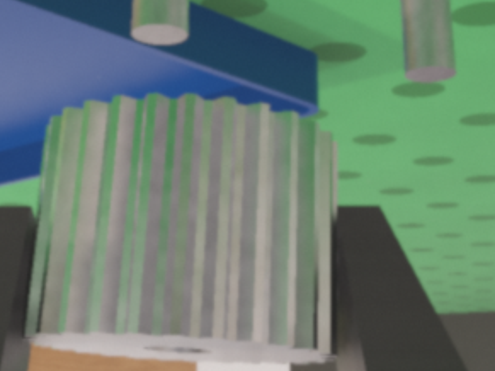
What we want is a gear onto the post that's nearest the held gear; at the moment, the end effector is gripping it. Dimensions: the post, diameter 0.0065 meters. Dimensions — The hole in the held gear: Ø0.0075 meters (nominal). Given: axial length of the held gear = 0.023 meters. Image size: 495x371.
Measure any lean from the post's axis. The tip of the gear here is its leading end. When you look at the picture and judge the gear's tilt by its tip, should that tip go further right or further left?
The tip should go further left.
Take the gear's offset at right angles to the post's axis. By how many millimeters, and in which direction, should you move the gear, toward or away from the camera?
4.9 mm toward the camera
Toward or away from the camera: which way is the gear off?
Away from the camera
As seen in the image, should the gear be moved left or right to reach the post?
Left
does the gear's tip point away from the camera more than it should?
yes
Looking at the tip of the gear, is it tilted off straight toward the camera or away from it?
Away
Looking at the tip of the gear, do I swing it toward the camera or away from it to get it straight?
Toward
